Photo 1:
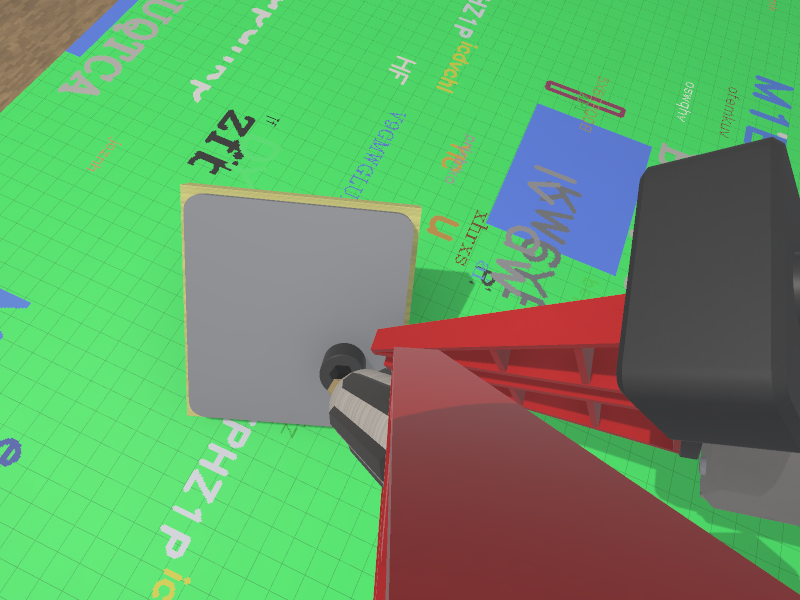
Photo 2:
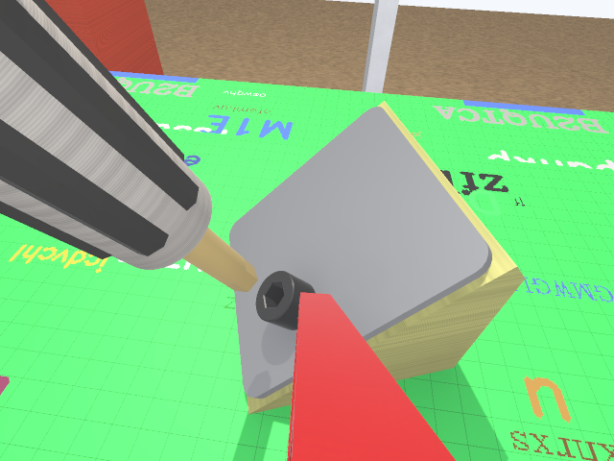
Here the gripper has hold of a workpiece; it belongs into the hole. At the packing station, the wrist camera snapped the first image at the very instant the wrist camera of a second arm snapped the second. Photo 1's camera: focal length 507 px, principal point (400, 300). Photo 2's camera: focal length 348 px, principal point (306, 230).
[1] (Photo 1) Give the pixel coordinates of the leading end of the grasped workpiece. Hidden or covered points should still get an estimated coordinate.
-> (339, 389)
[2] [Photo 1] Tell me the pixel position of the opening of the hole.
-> (342, 375)
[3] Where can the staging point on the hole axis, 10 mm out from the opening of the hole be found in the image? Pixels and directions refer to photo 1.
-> (339, 388)
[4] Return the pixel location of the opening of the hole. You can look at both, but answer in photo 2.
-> (273, 295)
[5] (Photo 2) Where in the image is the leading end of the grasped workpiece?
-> (245, 279)
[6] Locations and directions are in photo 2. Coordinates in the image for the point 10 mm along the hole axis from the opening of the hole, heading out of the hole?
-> (250, 285)
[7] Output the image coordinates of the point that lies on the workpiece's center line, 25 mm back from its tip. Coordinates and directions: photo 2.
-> (202, 247)
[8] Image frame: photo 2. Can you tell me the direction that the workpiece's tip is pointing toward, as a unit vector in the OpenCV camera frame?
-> [0.24, 0.41, 0.88]
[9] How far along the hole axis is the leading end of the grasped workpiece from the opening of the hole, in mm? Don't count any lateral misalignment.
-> 14 mm
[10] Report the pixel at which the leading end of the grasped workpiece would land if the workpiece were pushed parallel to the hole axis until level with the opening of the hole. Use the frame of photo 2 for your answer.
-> (277, 293)
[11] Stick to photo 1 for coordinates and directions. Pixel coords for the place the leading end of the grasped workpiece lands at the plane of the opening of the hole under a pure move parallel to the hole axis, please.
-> (343, 372)
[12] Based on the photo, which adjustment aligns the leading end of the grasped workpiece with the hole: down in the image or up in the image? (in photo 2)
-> Down
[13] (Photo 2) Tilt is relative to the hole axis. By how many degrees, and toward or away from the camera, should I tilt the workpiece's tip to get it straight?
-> 25 degrees, toward the camera.
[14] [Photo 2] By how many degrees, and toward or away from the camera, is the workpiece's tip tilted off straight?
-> 25 degrees, away from the camera.
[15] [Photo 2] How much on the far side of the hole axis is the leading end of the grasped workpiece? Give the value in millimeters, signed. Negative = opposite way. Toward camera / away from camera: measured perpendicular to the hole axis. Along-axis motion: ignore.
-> -1
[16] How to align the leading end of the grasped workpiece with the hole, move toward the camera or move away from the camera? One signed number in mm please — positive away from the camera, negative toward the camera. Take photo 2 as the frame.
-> 1
